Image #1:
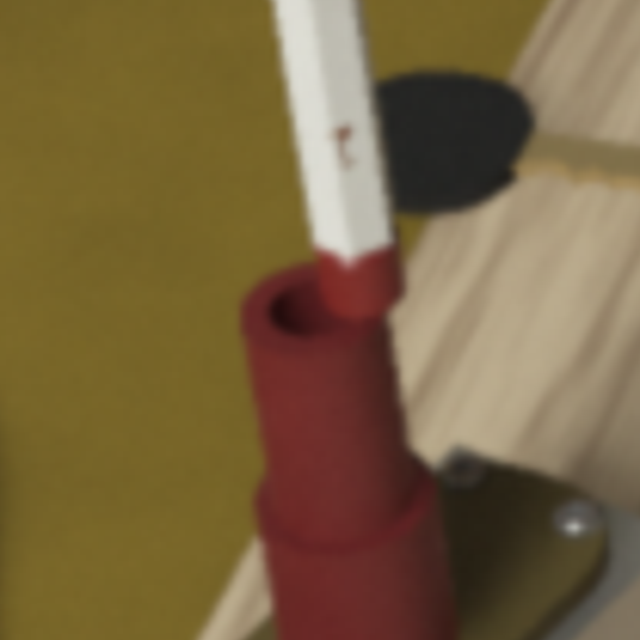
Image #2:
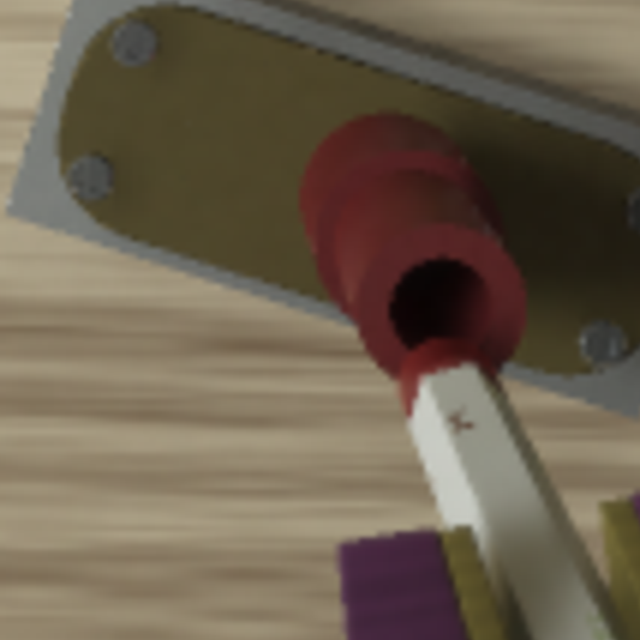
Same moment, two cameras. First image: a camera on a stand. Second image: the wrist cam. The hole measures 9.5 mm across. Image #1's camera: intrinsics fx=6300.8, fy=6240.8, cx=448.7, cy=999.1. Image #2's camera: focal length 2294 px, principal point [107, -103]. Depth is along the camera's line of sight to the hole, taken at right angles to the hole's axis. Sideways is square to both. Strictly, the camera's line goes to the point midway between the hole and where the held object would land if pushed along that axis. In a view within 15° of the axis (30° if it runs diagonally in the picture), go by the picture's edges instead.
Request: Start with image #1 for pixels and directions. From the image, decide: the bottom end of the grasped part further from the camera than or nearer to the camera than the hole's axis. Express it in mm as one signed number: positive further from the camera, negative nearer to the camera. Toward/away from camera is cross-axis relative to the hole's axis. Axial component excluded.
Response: -2.5

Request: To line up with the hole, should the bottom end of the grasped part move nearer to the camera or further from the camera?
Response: Further

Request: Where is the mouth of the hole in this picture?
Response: [313, 308]

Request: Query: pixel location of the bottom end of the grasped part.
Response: [366, 298]

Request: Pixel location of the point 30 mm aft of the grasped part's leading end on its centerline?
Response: [329, 68]

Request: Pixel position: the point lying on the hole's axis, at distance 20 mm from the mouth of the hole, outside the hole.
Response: [287, 157]

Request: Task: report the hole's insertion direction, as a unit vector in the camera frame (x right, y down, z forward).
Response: [0.11, 0.70, 0.71]

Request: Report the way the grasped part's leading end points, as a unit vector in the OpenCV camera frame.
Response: [0.11, 0.70, 0.71]

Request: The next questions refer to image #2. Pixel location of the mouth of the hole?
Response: [441, 309]

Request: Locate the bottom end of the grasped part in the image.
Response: [445, 382]

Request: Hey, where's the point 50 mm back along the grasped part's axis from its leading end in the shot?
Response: [537, 590]

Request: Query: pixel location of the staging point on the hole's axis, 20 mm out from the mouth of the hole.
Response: [471, 371]

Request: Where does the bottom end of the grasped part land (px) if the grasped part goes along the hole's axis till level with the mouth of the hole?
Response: [442, 375]

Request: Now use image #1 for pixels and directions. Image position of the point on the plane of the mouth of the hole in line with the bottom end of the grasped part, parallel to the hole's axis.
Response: [368, 314]
